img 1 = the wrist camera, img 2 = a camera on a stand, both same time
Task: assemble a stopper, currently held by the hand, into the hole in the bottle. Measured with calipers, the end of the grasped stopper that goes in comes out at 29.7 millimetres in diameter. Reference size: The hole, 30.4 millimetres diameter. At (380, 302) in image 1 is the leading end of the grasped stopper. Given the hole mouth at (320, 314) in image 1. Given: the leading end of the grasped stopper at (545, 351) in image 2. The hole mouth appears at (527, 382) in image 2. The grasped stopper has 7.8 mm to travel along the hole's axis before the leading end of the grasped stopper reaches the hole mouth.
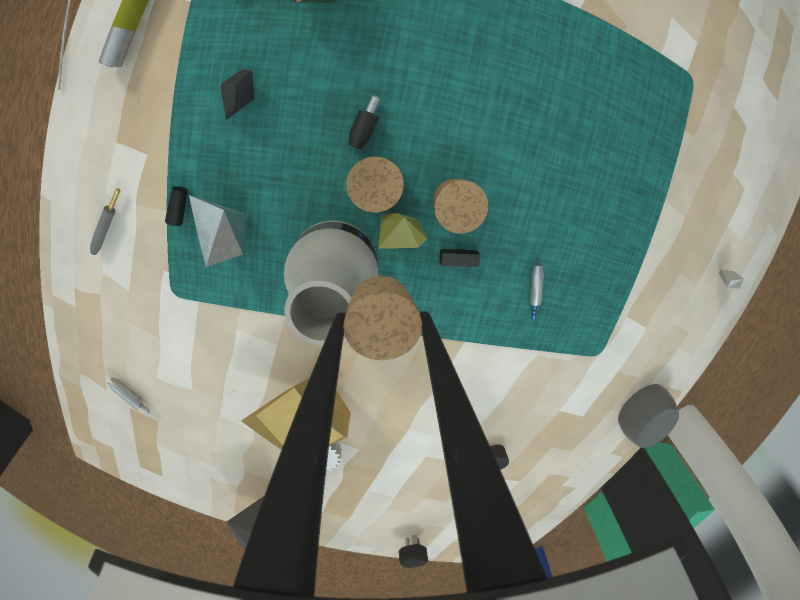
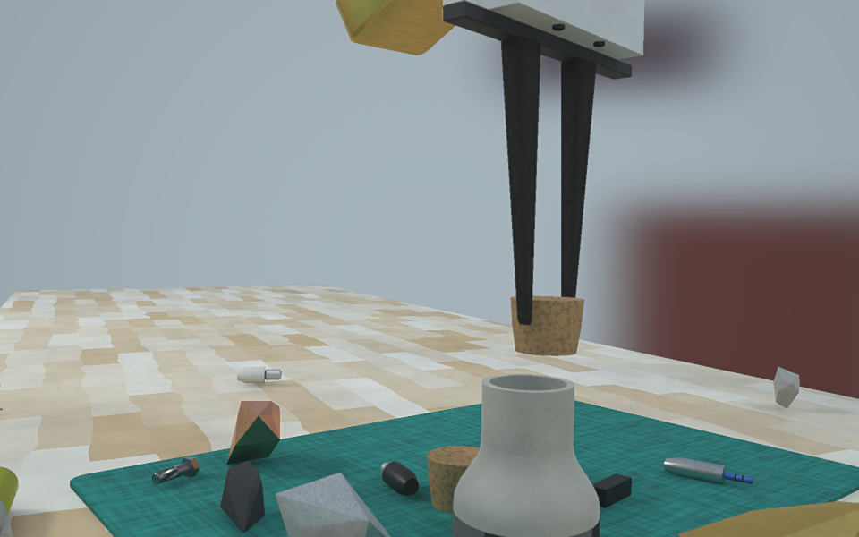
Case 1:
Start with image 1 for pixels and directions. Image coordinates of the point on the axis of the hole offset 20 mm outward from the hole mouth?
(314, 336)

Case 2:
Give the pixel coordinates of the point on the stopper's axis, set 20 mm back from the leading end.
(382, 324)

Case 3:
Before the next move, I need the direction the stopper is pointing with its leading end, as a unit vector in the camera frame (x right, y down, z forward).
[-0.08, -0.45, 0.89]

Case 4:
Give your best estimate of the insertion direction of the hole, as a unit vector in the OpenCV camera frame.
[-0.06, -0.45, 0.89]

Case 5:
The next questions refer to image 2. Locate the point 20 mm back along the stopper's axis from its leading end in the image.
(546, 305)

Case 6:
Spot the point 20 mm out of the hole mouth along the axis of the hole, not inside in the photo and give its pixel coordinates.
(528, 332)

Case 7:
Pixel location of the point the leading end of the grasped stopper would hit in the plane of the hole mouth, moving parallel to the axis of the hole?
(545, 369)

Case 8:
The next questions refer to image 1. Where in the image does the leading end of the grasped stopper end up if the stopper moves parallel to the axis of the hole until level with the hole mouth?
(380, 294)

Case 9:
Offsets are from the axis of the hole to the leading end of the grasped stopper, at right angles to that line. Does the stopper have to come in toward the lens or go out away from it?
out

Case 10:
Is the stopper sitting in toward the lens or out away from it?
in

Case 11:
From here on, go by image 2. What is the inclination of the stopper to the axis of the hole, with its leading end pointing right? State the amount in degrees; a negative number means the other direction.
0
